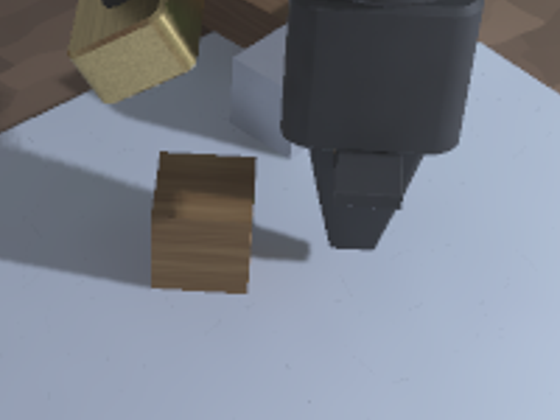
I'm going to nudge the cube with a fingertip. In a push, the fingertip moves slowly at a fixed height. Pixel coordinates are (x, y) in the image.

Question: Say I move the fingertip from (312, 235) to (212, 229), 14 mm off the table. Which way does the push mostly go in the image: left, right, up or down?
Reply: left

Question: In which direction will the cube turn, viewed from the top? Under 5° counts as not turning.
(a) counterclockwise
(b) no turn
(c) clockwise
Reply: b
